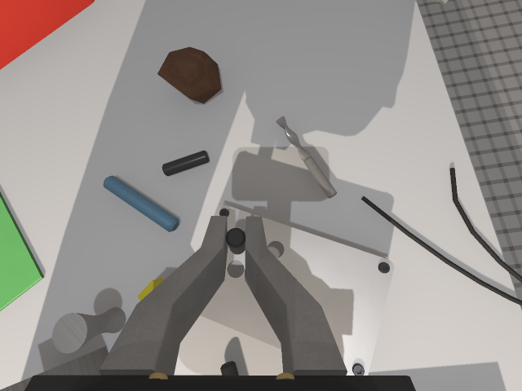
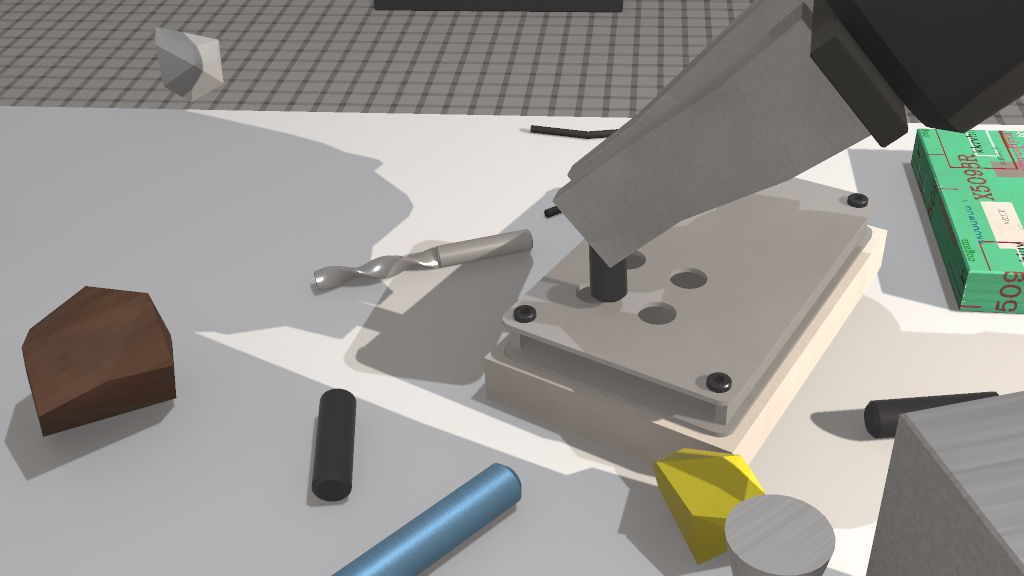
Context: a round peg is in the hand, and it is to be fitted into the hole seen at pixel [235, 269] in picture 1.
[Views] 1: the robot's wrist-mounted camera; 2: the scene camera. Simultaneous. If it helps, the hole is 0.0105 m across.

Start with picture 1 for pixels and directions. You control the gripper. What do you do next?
Tilt the round peg's rear end 8° left and 3° down in the image, pivoting on its tip. Shift the round peg 2 mm left and 13 mm down in the image. Then guide it straight in.
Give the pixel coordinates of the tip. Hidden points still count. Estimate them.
(237, 246)
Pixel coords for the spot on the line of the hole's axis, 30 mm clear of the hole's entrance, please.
(225, 268)
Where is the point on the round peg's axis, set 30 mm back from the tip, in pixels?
(235, 238)
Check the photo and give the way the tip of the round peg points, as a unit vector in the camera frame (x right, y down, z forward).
[-0.03, 0.31, 0.95]
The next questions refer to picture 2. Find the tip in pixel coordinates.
(608, 296)
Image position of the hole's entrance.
(656, 313)
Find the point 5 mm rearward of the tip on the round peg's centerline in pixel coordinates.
(608, 279)
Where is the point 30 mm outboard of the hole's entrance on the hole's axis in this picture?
(661, 216)
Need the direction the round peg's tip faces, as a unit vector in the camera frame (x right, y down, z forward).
[0.06, 0.90, 0.44]
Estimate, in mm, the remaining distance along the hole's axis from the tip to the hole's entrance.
3 mm
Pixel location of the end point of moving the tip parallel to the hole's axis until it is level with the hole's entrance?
(608, 304)
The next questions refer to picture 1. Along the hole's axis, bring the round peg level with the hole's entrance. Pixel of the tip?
(238, 246)
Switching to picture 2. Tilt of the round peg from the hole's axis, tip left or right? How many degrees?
right, 2°
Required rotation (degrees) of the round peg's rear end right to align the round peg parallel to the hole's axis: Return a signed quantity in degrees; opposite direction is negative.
2
